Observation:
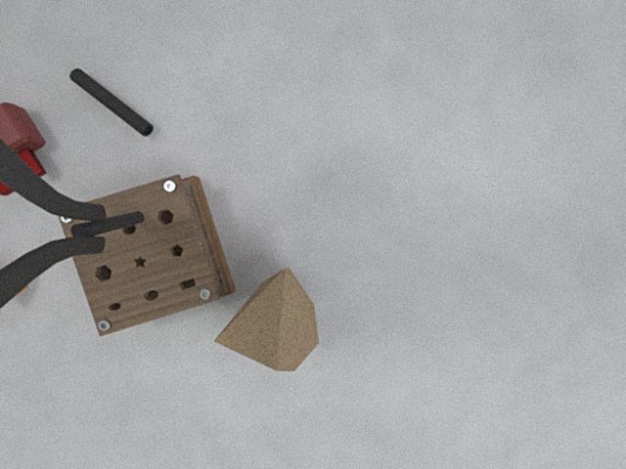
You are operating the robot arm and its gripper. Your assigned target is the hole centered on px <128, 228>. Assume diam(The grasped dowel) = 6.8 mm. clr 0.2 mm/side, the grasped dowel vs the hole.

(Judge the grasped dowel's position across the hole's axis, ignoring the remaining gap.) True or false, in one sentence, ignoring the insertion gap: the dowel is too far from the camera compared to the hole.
False, it is not too far from the camera.
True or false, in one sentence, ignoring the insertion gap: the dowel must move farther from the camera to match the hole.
True, it must move farther from the camera.
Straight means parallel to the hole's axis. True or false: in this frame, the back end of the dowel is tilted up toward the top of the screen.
False
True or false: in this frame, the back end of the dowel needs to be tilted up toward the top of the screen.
True
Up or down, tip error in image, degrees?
Up 11.1°
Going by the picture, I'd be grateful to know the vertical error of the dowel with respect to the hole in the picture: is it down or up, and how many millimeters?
Up, 6.1 mm
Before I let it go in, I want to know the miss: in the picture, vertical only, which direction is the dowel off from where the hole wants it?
Up
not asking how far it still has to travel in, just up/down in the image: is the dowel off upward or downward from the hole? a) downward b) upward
b
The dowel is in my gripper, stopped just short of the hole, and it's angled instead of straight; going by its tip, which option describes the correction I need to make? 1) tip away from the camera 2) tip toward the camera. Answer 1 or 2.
1
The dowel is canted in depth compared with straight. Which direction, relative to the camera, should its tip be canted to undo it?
Away from the camera
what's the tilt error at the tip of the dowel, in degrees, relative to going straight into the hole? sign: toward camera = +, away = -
+8.6°
